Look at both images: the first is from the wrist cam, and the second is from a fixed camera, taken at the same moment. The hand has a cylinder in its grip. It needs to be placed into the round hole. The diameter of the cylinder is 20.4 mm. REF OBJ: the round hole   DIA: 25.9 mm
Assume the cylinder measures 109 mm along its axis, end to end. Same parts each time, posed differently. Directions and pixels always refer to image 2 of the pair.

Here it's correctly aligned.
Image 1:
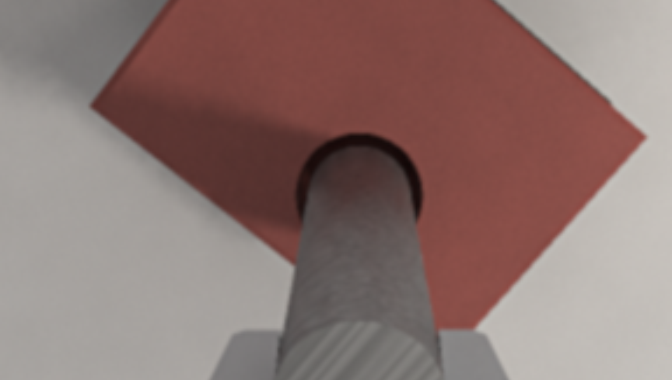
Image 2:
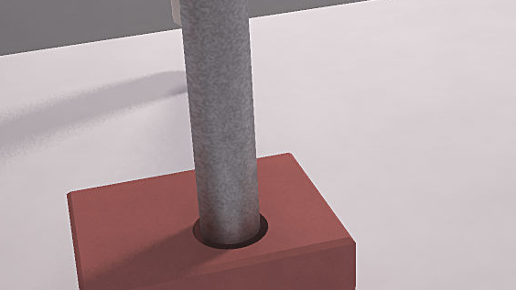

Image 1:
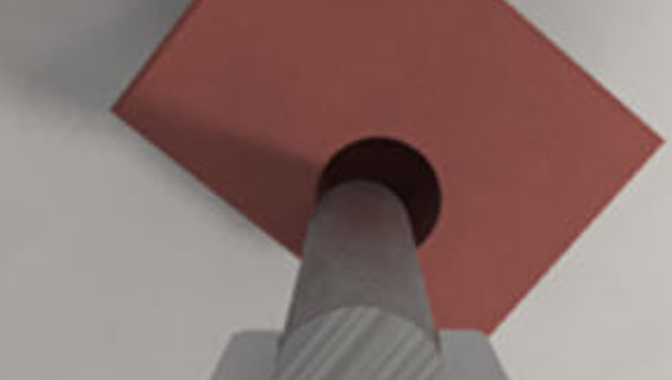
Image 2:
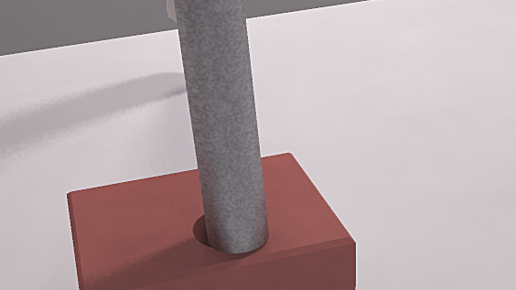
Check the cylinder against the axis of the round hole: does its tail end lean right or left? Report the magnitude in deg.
3° left

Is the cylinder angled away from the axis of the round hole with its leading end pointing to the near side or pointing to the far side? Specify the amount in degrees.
2° to the near side

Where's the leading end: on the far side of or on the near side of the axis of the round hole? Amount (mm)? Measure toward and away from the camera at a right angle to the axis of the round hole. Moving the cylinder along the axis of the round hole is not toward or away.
6.8 mm to the near side

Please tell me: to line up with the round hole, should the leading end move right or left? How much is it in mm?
2.5 mm left

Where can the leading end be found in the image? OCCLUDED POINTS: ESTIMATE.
[238, 236]

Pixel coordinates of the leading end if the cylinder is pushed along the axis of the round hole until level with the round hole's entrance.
[238, 238]

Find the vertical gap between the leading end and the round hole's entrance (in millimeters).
0.8

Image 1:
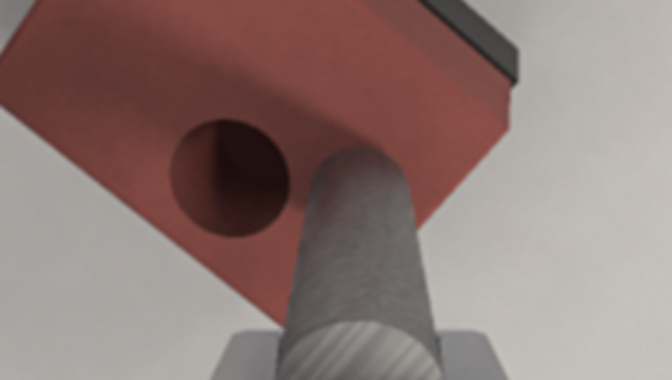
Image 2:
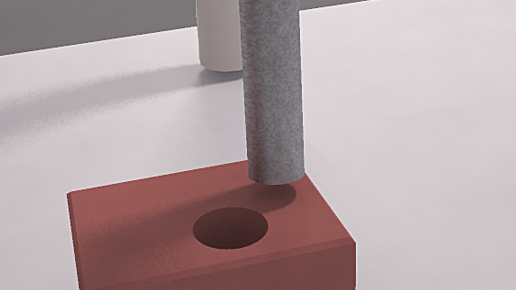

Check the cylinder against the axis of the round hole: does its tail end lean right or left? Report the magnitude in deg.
0°

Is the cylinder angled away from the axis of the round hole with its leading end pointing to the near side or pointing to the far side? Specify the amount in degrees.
8° to the near side

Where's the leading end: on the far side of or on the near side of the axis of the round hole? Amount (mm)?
22.4 mm to the far side

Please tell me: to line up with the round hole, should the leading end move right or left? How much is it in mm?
17.2 mm left

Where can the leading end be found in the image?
[276, 174]

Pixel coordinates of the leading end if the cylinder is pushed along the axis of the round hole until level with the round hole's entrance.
[277, 190]

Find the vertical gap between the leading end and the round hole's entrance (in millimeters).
7.1
